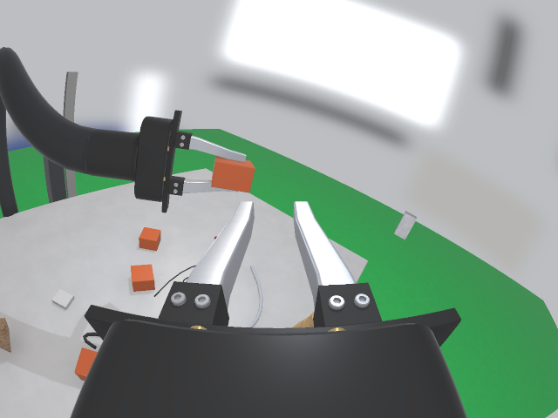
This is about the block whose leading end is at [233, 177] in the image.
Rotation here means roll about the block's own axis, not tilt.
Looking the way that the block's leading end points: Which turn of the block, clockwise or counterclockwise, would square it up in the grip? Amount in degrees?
0 degrees
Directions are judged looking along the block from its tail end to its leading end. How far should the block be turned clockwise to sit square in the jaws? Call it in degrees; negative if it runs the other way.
0
